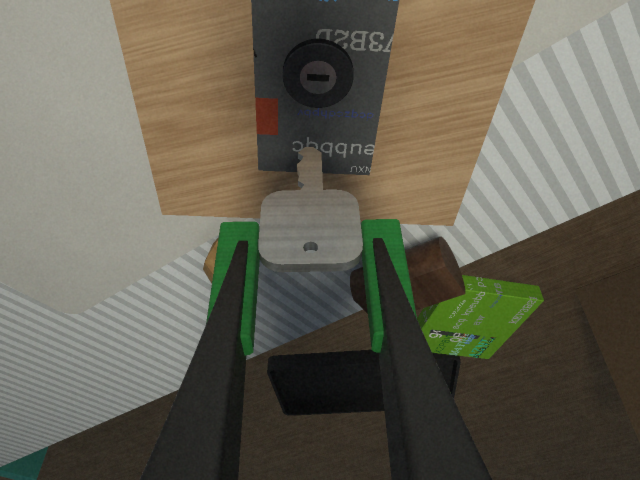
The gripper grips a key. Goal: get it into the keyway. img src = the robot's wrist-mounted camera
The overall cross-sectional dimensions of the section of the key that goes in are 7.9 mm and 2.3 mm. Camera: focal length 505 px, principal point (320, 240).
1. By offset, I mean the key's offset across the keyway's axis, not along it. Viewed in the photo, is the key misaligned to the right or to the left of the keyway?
Left
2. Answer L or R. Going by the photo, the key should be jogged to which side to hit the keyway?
R
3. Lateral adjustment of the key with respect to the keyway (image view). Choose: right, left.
Right
